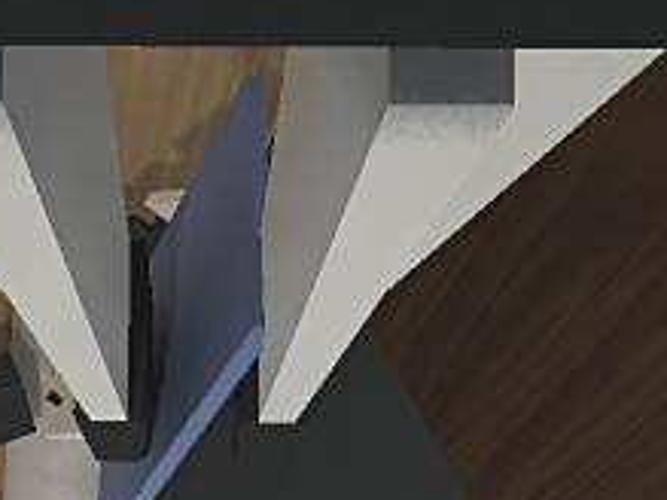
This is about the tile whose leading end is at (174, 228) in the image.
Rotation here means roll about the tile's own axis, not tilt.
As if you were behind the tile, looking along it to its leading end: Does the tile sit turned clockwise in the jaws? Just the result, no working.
Yes
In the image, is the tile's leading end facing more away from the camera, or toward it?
Away
